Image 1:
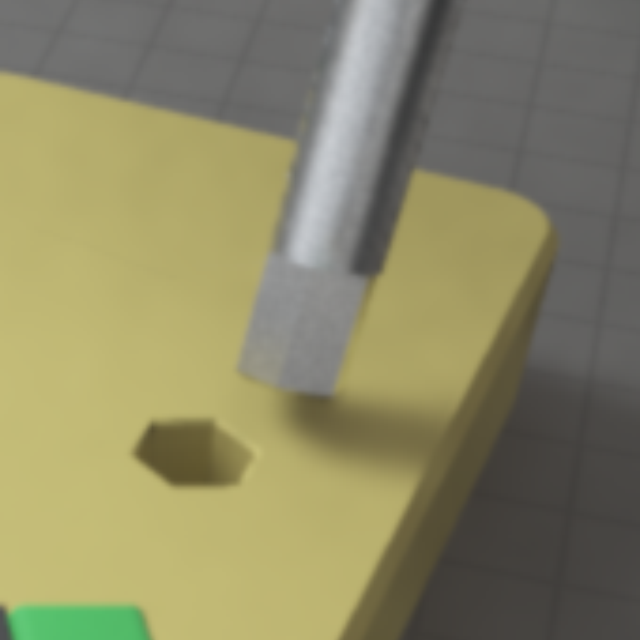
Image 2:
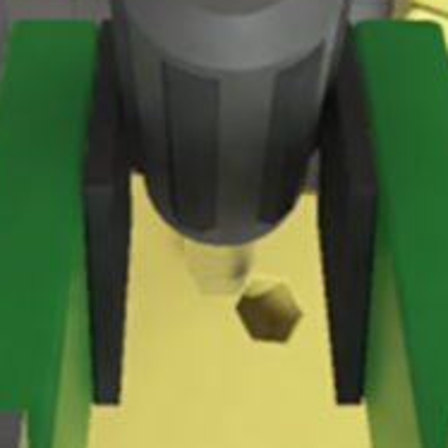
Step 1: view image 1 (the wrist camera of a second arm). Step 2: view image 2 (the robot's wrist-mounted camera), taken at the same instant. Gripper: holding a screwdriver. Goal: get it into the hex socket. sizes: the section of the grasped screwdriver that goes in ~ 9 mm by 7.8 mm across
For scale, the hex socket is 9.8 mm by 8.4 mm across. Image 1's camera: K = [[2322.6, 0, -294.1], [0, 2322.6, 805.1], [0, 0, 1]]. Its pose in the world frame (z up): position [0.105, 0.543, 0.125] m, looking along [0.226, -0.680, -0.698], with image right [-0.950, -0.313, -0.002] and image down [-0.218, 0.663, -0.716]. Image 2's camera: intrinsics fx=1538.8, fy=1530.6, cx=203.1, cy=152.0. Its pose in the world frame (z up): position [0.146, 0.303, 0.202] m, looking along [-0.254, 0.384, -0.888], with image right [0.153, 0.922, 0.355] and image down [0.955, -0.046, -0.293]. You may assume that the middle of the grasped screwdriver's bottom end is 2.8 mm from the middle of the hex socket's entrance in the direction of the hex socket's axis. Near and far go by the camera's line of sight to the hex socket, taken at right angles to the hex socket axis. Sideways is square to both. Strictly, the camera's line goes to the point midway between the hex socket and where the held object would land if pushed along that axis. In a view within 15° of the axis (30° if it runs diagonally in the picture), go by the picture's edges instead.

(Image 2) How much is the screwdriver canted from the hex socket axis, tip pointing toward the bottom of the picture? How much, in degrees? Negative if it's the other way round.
11

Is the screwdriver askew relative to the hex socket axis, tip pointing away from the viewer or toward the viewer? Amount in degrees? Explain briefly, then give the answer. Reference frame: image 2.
Tip at (220, 267)
50 mm back along its center line: (225, 141)
If it were straight, that would be at (399, 156)
The difference has a component of 127.1 px toward the viewer
At about 8.58 px/mm, that's 127.1 / 8.58 = 14.8 mm
Its tail end leans asin(14.8 / 50) = 17° that way, so its tip points away from the viewer
Answer: 17° away

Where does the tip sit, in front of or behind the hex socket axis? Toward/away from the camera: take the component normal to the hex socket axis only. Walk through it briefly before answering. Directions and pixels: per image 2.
Image 2: tip at (220, 267), hex socket at (269, 309)
Image 1: tip at (288, 384), hex socket at (195, 452)
Let g be the gap along the axis, d the offset away from image 2's camera, and s the offset downward in image 2
s ≈ -8.0 mm
In image 2 it looks -3.2 mm out along the axis: 0.44 g + 0.9 d + 0.04 s = -3.2
In image 1 it looks 6.2 mm out along the axis: 0.82 g - 0.54 d - 0.18 s = 6.2
Solving: g = 2.8 mm, d = -4.6 mm
Answer: in front

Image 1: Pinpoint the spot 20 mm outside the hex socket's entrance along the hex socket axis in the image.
(236, 224)

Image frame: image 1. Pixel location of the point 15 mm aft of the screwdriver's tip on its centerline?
(343, 194)

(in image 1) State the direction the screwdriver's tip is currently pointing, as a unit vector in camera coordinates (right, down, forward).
[-0.17, 0.89, 0.43]

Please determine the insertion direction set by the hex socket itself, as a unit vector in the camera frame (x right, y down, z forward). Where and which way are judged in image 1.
[0.00, 0.72, 0.70]

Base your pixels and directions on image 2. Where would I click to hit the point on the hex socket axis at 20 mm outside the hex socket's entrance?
(334, 276)

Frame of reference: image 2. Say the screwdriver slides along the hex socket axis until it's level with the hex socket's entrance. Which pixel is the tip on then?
(212, 272)

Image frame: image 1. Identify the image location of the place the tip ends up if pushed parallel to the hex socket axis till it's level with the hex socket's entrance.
(282, 414)
